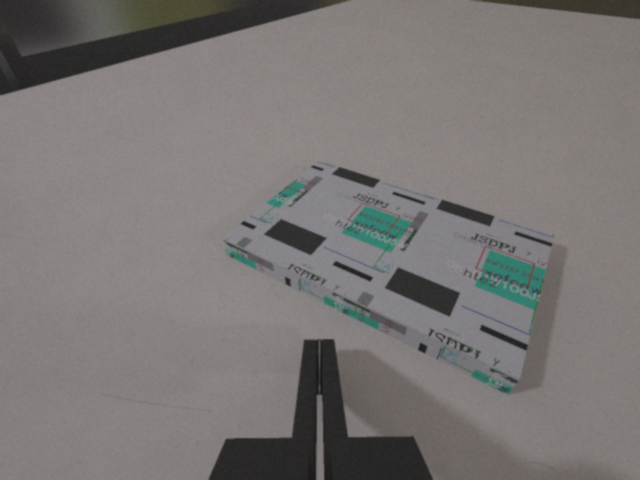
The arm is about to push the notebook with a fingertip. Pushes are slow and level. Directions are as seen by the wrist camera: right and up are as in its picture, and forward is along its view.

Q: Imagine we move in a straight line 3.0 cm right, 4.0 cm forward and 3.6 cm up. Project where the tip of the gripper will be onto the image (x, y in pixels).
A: [380, 256]

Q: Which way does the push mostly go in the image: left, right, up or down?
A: up

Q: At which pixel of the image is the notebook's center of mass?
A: [387, 245]

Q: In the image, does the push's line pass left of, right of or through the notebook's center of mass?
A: Through it

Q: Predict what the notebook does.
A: It slides along with almost no turn.

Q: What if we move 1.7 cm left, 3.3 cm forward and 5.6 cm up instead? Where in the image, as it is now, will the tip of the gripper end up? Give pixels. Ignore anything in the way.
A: [283, 216]

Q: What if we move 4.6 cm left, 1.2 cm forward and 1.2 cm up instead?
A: [207, 318]
